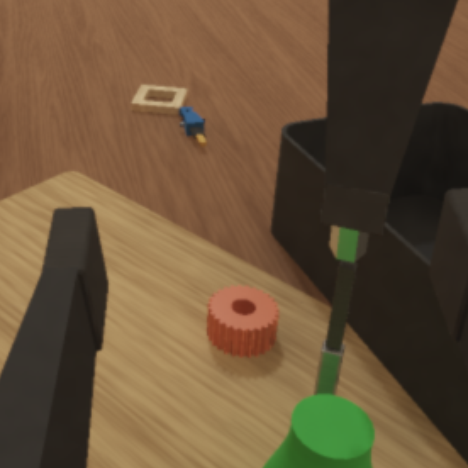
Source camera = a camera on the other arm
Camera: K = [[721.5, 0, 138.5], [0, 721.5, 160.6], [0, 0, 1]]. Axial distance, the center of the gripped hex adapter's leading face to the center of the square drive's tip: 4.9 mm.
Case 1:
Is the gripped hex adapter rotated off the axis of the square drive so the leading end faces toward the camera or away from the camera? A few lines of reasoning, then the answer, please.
If it were straight, the gripped hex adapter would be seen about 63° from end-on
It's seen about 41° from end-on
Its tail end leans 63 - 41 = 22° toward the camera, so its leading end points away from the camera
=> away
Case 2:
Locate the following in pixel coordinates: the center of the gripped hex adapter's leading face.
[347, 249]
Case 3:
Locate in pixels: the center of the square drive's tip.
[348, 261]
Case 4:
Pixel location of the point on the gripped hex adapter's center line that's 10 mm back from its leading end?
[349, 232]
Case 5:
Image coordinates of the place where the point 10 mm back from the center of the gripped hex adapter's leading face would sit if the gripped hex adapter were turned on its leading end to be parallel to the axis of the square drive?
[351, 226]
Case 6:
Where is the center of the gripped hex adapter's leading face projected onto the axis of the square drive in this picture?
[350, 250]
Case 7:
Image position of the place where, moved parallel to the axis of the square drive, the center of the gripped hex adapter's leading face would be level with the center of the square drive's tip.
[345, 260]
